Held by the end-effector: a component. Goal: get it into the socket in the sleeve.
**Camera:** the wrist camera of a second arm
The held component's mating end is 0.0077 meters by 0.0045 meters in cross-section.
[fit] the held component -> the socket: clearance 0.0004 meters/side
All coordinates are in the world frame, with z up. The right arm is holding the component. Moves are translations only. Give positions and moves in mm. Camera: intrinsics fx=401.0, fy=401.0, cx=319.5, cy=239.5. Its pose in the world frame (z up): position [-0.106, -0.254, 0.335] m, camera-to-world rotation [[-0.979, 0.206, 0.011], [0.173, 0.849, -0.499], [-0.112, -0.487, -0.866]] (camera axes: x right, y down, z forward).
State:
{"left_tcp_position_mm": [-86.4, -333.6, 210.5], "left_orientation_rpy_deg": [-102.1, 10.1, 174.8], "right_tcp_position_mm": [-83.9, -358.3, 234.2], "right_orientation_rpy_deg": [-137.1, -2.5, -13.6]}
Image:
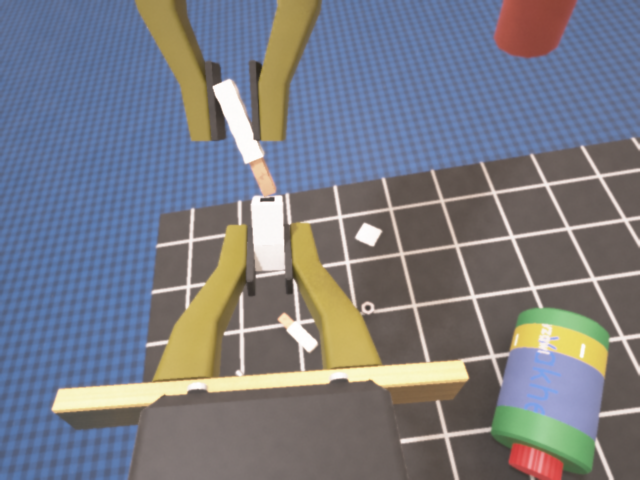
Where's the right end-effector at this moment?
[-83.9, -358.3, 234.2]
